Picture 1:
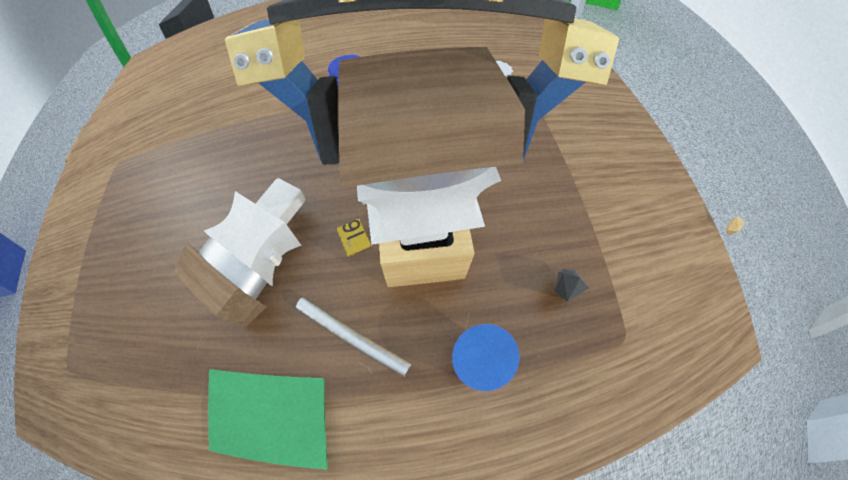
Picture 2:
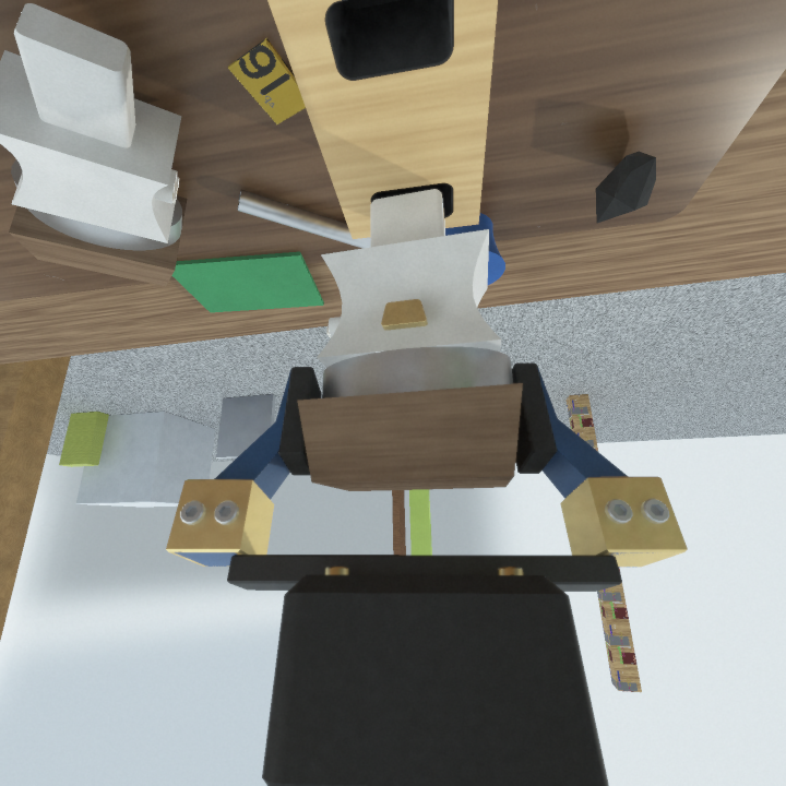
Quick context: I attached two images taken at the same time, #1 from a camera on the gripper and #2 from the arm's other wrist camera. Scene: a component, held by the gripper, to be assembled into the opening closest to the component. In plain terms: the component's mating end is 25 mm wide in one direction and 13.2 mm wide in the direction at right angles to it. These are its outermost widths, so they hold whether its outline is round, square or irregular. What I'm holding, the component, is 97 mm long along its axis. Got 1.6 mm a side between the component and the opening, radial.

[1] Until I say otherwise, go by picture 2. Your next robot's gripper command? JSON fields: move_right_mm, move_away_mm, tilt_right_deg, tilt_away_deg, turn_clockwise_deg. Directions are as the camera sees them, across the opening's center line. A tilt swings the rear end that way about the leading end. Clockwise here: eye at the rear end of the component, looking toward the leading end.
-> {"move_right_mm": 1.9, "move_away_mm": 1.0, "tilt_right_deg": 0, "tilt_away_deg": 0, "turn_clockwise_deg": 3}
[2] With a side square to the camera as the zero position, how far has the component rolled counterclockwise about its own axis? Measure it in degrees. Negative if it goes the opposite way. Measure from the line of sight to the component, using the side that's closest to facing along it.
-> 8
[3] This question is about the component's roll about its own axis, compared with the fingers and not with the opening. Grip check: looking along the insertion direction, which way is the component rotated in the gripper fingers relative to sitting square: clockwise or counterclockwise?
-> Counterclockwise
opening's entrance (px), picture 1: (426, 234)
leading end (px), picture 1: (422, 231)
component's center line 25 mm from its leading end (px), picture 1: (422, 207)
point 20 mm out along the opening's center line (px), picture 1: (426, 215)
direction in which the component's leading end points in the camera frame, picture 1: [-0.01, 0.44, 0.90]
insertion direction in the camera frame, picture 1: [-0.01, 0.44, 0.90]
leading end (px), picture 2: (407, 207)
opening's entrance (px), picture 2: (412, 205)
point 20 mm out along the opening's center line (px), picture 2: (414, 252)
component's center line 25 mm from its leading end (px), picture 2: (409, 267)
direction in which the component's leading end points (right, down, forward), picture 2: [-0.01, -0.95, 0.31]
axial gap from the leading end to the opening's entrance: 1.4 mm
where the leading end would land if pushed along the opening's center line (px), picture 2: (407, 204)
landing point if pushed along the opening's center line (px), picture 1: (422, 232)
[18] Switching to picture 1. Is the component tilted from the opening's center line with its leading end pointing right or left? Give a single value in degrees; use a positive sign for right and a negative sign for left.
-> 0
